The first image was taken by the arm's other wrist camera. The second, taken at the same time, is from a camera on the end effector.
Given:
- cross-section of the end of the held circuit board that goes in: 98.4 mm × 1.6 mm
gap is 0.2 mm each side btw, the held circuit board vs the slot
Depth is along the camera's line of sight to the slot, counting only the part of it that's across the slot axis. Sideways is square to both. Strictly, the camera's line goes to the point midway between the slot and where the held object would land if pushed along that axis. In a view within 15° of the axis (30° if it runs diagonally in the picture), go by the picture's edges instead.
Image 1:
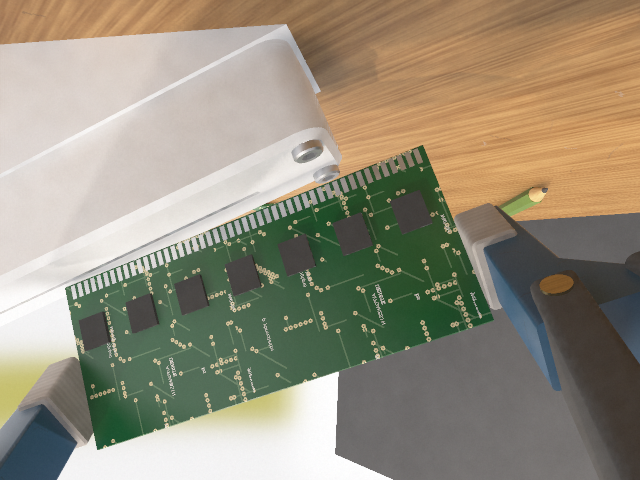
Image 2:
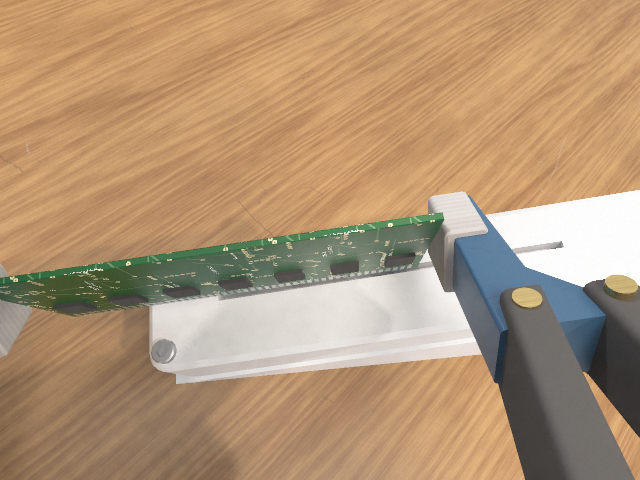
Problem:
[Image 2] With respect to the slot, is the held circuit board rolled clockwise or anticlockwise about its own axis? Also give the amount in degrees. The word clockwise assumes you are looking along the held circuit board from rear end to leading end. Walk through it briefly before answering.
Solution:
Across its leading end, its midline runs from (84, 312) to (407, 265)
Matched to the slot, that would run from (84, 312) to (407, 266)
So it's rolled about 0°
Answer: 0°
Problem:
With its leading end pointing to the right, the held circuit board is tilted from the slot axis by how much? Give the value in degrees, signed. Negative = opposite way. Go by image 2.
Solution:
-2
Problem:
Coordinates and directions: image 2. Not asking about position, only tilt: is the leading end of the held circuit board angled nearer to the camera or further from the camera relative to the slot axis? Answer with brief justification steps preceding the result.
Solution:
If it were straight, the held circuit board would be seen about 21° from end-on
It's seen about 16° from end-on
Its rear end leans 21 - 16 = 5° nearer to the camera, so its leading end points further from the camera
Answer: further
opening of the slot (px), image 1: (92, 270)
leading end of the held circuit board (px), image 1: (232, 221)
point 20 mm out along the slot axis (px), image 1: (115, 342)
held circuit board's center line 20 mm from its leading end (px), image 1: (255, 298)
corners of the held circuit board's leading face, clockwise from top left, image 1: (72, 284), (412, 148), (412, 151), (77, 284)
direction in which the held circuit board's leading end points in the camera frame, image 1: [-0.31, -0.92, 0.23]
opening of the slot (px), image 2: (385, 271)
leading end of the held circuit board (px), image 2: (244, 289)
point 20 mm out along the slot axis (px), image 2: (385, 249)
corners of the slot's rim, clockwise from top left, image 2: (225, 293), (553, 242), (555, 248), (225, 299)
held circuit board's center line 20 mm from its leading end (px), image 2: (226, 274)
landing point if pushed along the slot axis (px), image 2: (248, 292)
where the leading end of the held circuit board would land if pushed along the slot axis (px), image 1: (227, 207)
